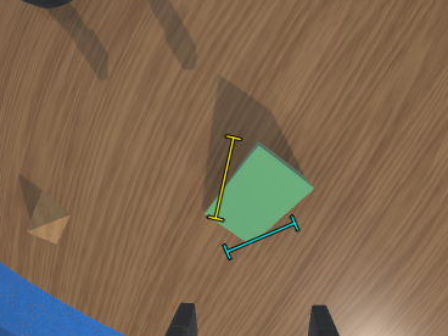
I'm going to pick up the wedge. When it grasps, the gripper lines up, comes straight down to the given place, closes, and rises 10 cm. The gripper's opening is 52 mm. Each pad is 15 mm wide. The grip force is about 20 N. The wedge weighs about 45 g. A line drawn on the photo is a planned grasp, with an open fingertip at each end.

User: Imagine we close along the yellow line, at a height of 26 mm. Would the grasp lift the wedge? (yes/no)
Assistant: no
